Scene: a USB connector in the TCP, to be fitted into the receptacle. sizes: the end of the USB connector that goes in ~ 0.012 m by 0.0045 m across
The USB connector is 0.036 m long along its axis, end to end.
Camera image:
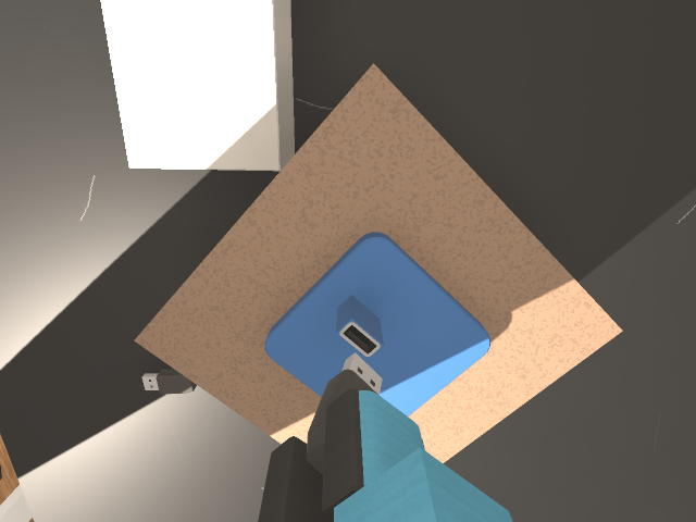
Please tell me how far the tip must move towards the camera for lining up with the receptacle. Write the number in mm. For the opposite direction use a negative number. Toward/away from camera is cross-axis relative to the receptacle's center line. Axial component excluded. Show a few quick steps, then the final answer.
Tip at x=364, y=369, receptacle at x=360, y=339
Gap along the axis ≈ 16.1 mm
Pushed straight in, it lands at x=362, y=341
Its miss has a component of 1.5 px farther from the camera
Scale that way ≈ 2.52 px/mm
Offset = 1.5 / 2.52 = 0.6 mm
Answer: 0.6
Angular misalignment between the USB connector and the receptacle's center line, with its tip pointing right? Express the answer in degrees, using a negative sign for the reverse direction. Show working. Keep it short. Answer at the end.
Tip at x=364, y=369
10 mm back along its center line: x=358, y=390
If it were straight, that would be at x=365, y=390
The difference has a component of 6.8 px left
At about 3.55 px/mm, that's 6.8 / 3.55 = 1.9 mm
Its tail end leans asin(1.9 / 10) = 11° that way, so its tip points right
Answer: 11
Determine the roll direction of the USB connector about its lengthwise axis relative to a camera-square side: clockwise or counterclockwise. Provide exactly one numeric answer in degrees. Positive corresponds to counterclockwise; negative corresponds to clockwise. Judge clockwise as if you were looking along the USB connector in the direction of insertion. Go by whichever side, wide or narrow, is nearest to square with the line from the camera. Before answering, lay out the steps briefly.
Across its tip, its midline runs from x=350, y=355 to x=377, y=382
Square to the camera, that would run from x=345, y=363 to x=383, y=374
So it's rolled about 32° clockwise
Answer: -32
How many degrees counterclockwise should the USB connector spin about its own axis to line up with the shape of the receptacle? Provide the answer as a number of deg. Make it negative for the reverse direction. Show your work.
Across its tip, its midline runs from x=350, y=355 to x=377, y=382
Matched to the receptacle, that would run from x=350, y=356 to x=377, y=382
So it's rolled about 1° clockwise
Answer: 1
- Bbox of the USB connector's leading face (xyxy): [345, 351, 382, 386]
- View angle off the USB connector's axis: 37°
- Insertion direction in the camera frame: [0.01, -0.34, 0.94]
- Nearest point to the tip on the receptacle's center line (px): x=361, y=367
